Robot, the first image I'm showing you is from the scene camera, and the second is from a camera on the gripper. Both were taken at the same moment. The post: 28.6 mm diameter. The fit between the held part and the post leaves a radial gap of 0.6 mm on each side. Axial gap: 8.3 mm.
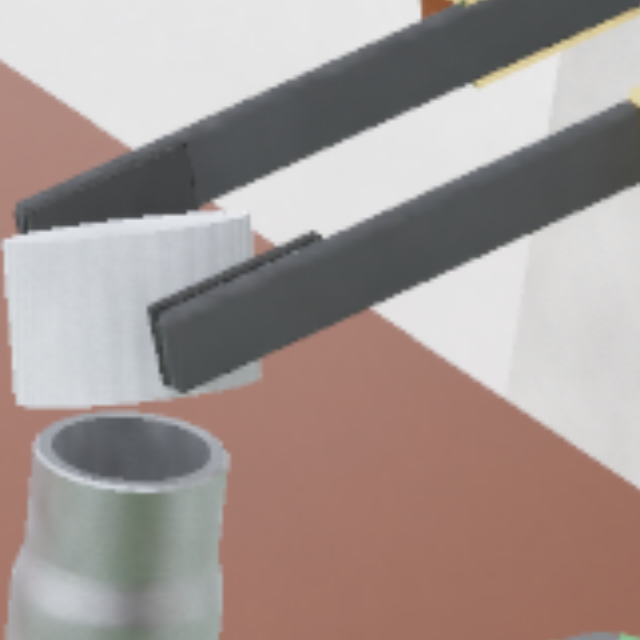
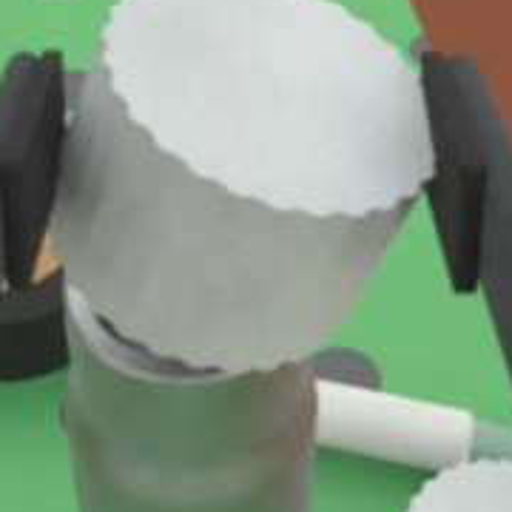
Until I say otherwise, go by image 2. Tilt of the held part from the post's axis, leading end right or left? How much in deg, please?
Left, 19°
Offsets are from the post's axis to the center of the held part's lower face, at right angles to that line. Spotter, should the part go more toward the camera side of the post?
No
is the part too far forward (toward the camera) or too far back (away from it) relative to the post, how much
too far forward, 1.2 mm
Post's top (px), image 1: (131, 448)
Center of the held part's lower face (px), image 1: (137, 389)
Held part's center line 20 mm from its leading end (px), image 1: (127, 250)
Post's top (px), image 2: (187, 277)
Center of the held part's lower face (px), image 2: (201, 235)
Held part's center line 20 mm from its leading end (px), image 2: (263, 104)
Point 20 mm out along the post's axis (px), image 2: (182, 150)
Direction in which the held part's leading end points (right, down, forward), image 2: [-0.31, 0.75, 0.58]
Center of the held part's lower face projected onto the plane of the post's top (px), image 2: (202, 285)
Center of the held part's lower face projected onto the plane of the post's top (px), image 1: (132, 442)
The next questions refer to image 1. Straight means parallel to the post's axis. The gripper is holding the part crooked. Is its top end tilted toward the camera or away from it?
away
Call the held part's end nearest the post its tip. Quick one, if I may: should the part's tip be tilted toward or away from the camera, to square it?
Away
